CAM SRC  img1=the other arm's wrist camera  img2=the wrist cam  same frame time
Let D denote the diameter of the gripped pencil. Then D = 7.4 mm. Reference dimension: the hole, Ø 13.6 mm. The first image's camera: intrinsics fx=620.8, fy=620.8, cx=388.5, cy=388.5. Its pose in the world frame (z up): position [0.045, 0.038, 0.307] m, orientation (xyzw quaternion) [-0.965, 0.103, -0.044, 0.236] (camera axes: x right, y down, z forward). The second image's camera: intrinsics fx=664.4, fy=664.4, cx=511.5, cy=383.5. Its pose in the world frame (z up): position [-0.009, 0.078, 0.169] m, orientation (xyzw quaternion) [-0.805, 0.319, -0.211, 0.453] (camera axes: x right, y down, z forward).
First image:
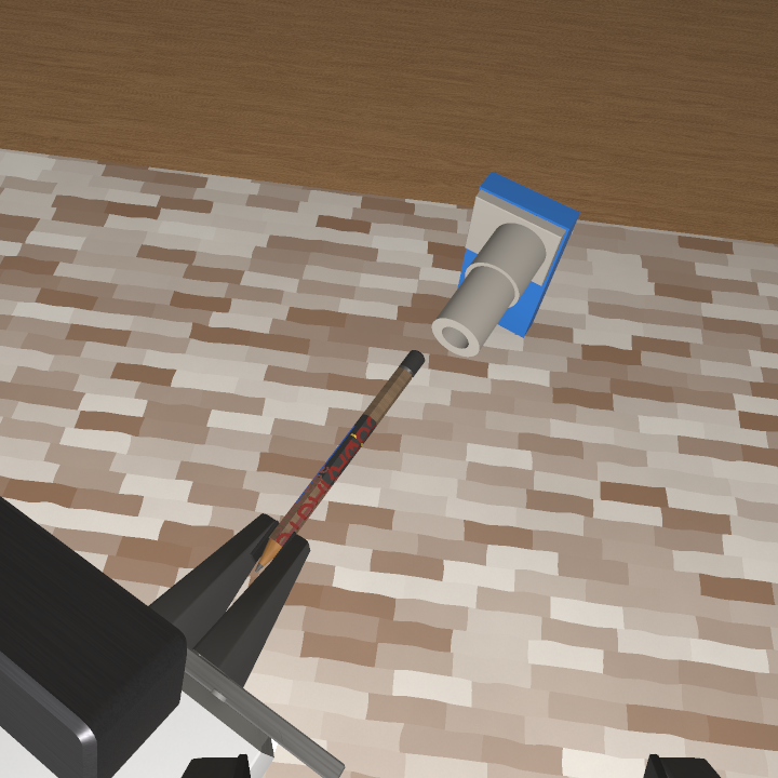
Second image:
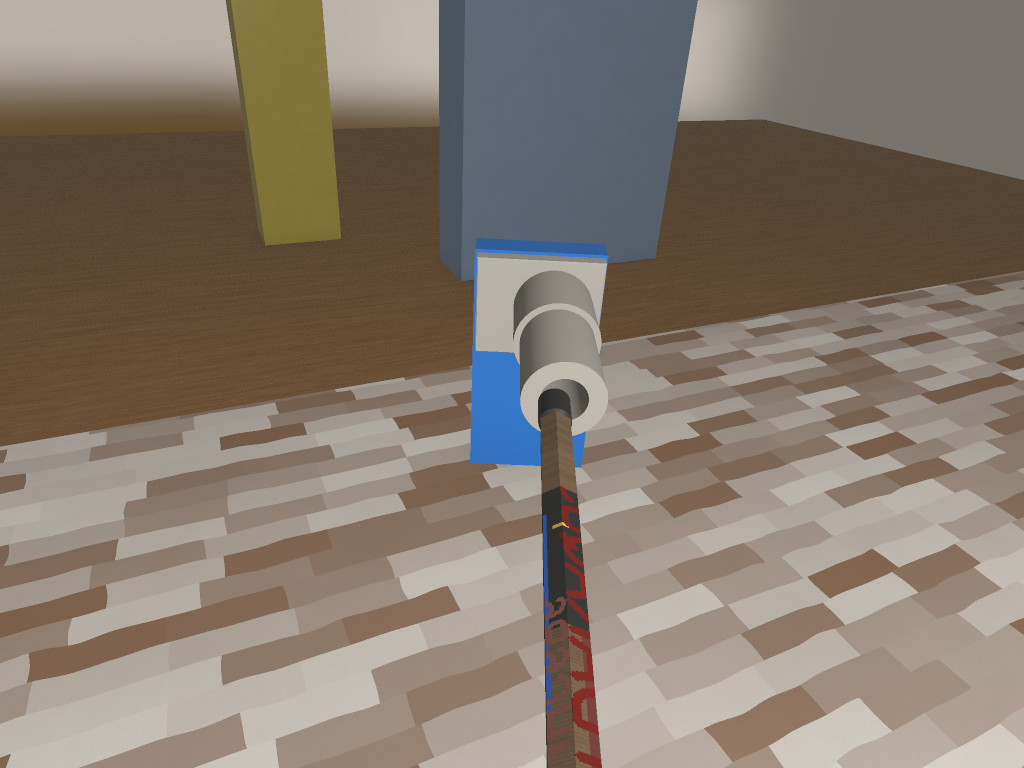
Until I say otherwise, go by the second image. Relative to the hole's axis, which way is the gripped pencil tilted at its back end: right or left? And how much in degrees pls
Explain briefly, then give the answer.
Leading end at (553, 399)
50 mm back along its center line: (562, 561)
If it were straight, that would be at (569, 558)
The difference has a component of 7.0 px left
At about 6.09 px/mm, that's 7.0 / 6.09 = 1.1 mm
Its back end leans asin(1.1 / 50) = 1° that way, so its leading end points right
=> 1° left
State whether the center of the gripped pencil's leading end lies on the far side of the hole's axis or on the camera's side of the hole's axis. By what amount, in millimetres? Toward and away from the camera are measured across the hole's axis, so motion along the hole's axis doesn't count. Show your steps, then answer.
The second image: leading end at (553, 399), hole at (564, 400)
The first image: leading end at (418, 354), hole at (455, 337)
Let g be the gap along the axis, d the offset away from the second image's camera, and s the offset to the right in the second image
s ≈ -2.5 mm
In the second image it looks -0.4 mm out along the axis: 0.53 g + 0.85 d + 0.01 s = -0.4
In the first image it looks 14.0 mm out along the axis: 0.85 g + 0.48 d - 0.19 s = 14.0
Solving: g = 24.9 mm, d = -16.0 mm
=> 16.0 mm to the camera's side
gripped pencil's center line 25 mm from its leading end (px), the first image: (384, 400)
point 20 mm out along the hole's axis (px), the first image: (432, 370)
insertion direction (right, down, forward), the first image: [0.54, -0.74, 0.41]
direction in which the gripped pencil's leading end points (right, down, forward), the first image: [0.55, -0.73, 0.39]
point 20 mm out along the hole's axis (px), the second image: (569, 442)
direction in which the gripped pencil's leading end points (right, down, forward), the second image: [0.03, -0.51, 0.86]
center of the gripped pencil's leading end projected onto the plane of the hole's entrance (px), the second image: (549, 350)
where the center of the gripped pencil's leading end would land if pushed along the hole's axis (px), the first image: (449, 312)
